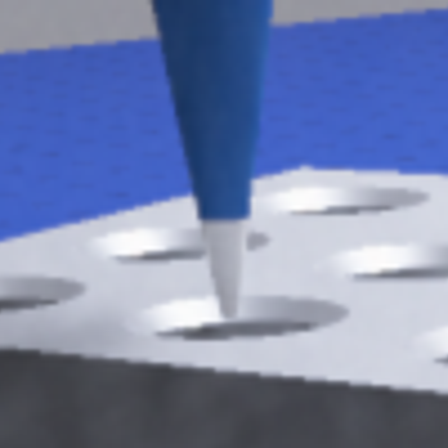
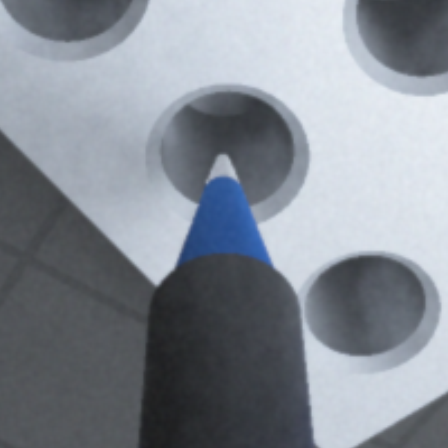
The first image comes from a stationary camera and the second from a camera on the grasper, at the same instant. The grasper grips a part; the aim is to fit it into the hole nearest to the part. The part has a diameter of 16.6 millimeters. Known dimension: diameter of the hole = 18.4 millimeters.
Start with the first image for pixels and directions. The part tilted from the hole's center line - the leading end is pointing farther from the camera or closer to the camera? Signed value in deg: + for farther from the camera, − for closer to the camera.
0
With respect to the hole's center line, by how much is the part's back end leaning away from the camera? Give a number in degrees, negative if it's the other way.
0
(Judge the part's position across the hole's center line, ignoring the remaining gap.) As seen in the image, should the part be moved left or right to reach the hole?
Right
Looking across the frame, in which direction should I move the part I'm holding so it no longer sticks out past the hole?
To the right.
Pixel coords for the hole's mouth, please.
(235, 317)
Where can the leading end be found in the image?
(229, 316)
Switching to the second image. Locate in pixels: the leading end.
(222, 159)
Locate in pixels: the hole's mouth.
(227, 158)
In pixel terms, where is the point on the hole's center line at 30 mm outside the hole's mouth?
(231, 279)
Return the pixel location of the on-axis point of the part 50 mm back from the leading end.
(225, 390)
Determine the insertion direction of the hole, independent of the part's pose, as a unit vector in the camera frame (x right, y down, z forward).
[0.00, -0.59, 0.81]
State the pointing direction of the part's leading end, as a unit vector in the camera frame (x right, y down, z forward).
[0.01, -0.59, 0.81]
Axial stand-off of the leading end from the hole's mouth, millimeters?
0.2 mm
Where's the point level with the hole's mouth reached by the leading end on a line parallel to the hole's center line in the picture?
(222, 159)
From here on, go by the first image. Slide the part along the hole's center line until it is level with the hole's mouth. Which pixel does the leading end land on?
(229, 317)
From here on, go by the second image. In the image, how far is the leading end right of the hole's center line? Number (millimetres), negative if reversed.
-0.7
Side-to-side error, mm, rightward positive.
-0.7 mm
